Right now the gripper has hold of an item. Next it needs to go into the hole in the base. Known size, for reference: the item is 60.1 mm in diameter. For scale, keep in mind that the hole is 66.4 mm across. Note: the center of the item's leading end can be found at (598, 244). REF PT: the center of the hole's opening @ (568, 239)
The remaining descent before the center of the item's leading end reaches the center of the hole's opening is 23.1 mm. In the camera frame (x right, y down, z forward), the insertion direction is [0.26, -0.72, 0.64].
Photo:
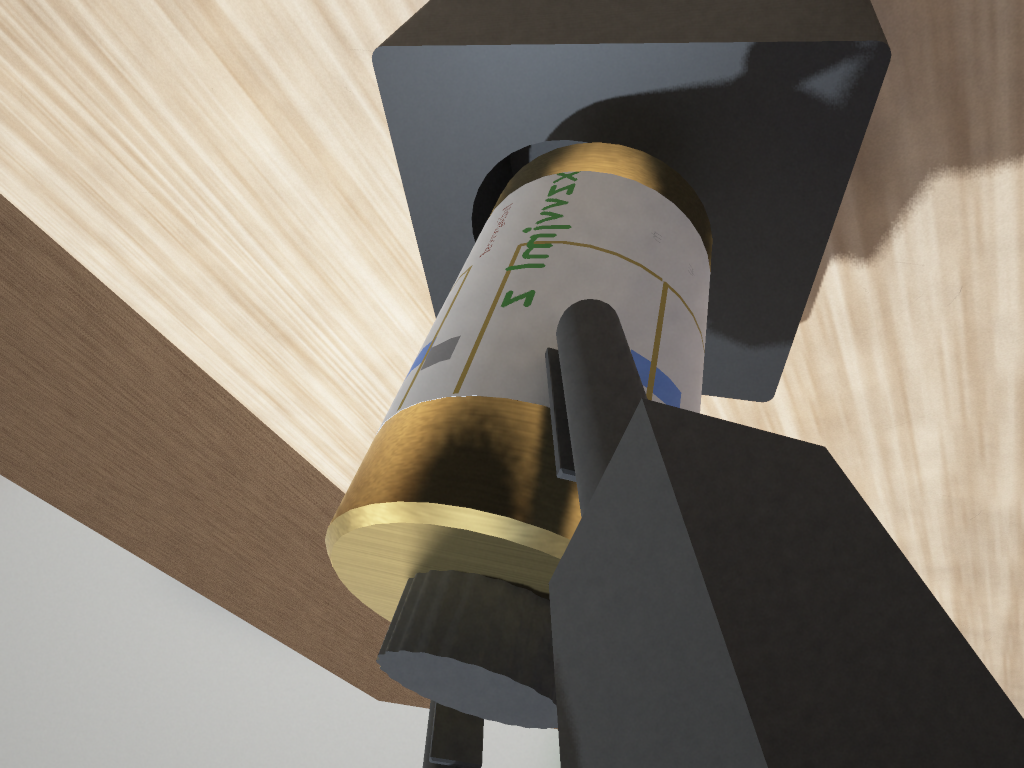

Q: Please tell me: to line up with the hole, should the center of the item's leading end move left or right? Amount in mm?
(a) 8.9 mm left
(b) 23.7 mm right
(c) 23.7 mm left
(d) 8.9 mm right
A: a

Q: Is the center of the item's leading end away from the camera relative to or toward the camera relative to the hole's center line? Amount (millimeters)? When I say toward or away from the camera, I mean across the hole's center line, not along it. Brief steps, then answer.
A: Leading end at (598, 244), hole at (568, 239)
Gap along the axis ≈ 23.1 mm
Pushed straight in, it lands at (611, 200)
Its miss has a component of 49.5 px toward the camera
Scale that way ≈ 2.78 px/mm
Offset = 49.5 / 2.78 = 17.8 mm
Final answer: Toward, 17.8 mm

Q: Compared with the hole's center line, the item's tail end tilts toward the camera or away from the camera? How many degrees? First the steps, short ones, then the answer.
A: Leading end at (598, 244)
50 mm back along its center line: (561, 373)
If it were straight, that would be at (561, 373)
The difference has a component of 0.0 px toward the camera
At about 3.01 px/mm, that's 0.0 / 3.01 = 0.0 mm
Its tail end leans asin(0.0 / 50) = 0° that way
Final answer: 0 degrees
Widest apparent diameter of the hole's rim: 205 px
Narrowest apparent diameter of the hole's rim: 173 px
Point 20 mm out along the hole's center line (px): (556, 276)
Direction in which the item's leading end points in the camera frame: [0.26, -0.72, 0.64]
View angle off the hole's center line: 36 degrees
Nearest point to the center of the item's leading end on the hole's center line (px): (553, 283)
